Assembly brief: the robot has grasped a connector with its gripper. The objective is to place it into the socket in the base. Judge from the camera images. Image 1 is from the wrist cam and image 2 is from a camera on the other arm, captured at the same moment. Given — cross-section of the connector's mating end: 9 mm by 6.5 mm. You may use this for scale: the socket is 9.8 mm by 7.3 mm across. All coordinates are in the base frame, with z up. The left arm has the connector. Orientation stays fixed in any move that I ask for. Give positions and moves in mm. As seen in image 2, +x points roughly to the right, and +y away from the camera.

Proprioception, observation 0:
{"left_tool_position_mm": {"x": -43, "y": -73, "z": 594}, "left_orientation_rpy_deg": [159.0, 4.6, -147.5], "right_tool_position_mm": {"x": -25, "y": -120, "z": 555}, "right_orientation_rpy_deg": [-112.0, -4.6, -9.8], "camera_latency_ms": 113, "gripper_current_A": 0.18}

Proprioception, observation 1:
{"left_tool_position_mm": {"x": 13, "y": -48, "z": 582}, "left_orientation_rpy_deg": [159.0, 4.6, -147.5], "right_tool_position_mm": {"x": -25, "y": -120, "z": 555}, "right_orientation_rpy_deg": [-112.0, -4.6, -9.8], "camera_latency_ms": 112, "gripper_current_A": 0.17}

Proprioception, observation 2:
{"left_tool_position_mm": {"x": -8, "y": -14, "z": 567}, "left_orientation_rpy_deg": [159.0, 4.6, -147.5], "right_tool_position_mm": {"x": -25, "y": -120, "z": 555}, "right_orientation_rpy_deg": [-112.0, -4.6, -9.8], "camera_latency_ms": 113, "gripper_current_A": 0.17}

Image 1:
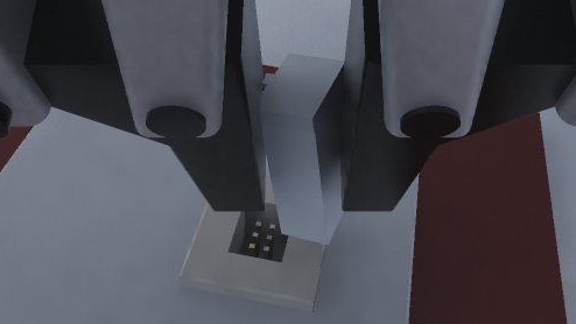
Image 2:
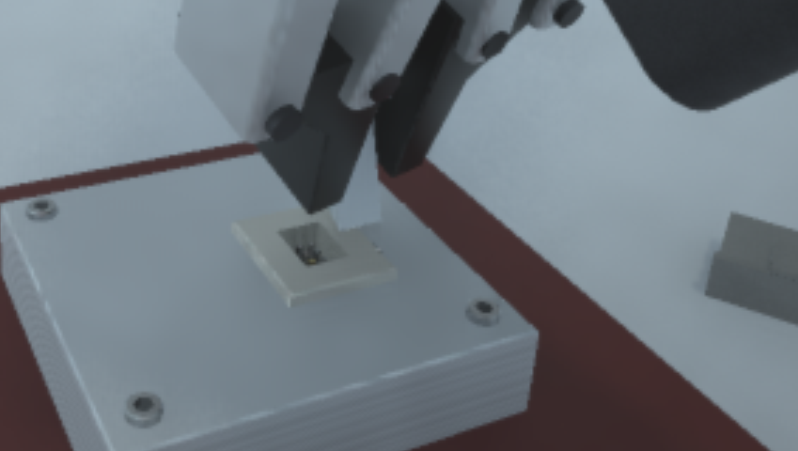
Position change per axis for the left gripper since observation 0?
{"x": 35, "y": 59, "z": -27}
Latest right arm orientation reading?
[-112.0, -4.6, -9.8]
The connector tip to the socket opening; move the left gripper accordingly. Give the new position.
{"x": -14, "y": -18, "z": 563}
